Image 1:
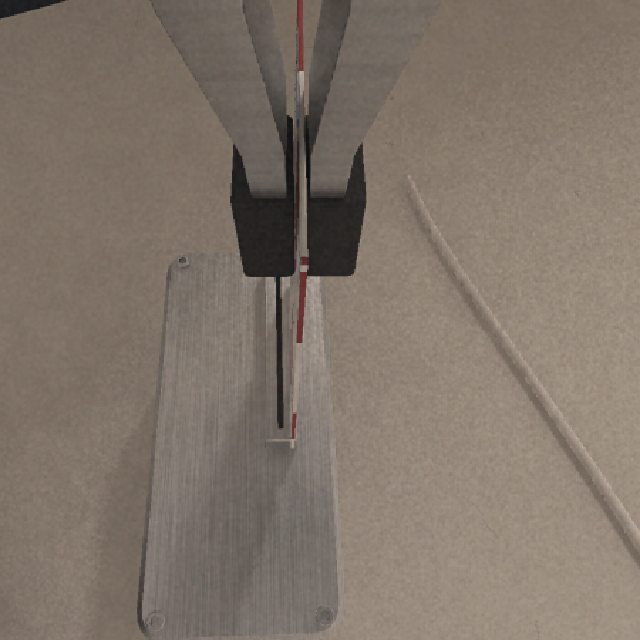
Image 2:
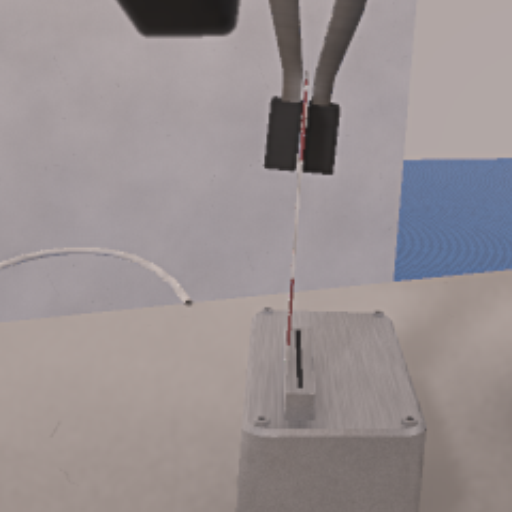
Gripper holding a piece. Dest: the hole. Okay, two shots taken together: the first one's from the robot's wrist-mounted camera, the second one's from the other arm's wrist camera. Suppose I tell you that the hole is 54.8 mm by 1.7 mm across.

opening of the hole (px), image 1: [279, 339]
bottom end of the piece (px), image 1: [291, 356]
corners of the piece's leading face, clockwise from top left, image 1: [290, 281], [293, 281], [293, 443], [290, 443]
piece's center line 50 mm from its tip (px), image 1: [295, 255]
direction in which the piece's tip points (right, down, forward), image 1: [-0.02, 0.44, 0.90]
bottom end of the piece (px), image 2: [287, 345]
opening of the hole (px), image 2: [299, 356]
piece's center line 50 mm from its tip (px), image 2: [298, 191]
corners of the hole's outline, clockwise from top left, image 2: [295, 330], [300, 330], [303, 387], [297, 387]
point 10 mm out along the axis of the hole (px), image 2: [301, 326]
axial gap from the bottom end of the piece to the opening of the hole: 2 mm
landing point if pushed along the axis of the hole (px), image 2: [287, 349]
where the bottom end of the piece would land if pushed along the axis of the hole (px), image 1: [291, 359]

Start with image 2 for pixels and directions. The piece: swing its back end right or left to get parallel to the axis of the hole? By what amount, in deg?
0°

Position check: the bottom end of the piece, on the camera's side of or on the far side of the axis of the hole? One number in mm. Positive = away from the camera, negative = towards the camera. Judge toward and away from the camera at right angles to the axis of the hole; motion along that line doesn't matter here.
6

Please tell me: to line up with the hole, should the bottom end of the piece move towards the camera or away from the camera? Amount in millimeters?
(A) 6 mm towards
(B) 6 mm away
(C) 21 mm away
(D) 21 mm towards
A

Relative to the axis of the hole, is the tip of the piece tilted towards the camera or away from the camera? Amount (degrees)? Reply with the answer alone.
0°
